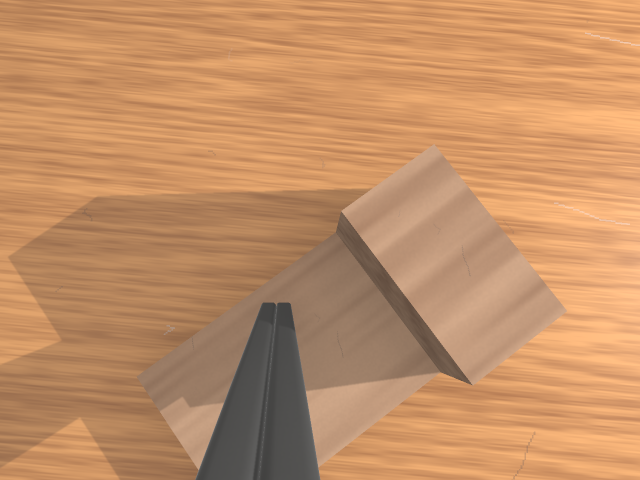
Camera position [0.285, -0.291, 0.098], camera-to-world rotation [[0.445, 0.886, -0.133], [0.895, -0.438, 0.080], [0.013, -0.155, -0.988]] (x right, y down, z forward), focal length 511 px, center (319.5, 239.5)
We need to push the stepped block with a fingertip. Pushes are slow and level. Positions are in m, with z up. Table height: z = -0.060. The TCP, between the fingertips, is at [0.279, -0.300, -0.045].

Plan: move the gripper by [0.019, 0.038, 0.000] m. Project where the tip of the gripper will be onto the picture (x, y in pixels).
[429, 314]

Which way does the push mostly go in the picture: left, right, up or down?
right

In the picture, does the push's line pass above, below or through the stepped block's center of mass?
Through it

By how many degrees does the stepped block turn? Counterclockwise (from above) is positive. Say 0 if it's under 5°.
0

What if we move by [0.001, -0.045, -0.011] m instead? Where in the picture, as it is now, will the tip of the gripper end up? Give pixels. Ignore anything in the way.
[142, 388]

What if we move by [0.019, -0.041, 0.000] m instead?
[168, 450]

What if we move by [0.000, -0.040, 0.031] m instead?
[94, 399]
